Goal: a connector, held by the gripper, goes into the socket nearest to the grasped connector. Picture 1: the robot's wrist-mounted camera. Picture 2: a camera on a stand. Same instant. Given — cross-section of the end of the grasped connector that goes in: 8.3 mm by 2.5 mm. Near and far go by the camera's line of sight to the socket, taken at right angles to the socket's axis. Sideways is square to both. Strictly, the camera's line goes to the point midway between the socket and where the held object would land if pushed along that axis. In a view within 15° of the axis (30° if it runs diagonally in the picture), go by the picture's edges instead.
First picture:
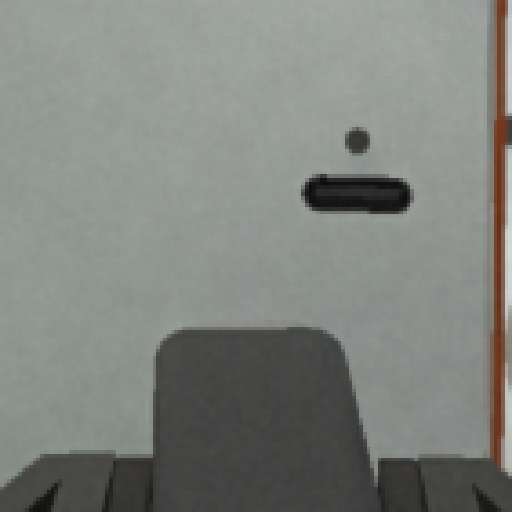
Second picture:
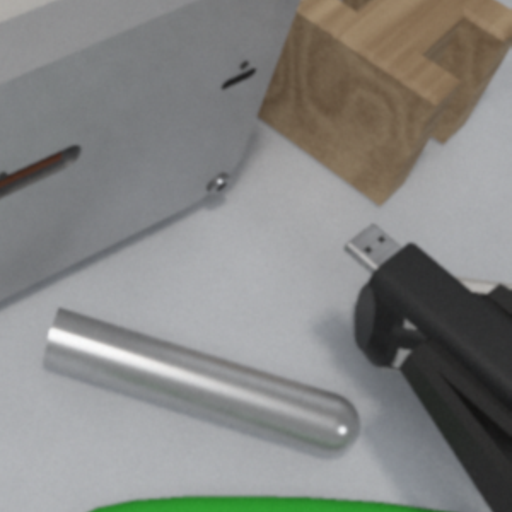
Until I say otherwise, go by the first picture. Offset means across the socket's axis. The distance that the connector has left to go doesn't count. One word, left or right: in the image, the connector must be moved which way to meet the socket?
right
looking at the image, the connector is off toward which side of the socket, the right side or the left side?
the left side
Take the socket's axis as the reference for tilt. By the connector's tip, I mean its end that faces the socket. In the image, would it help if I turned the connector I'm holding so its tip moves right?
Yes
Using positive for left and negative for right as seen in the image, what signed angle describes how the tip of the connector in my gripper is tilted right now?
8°
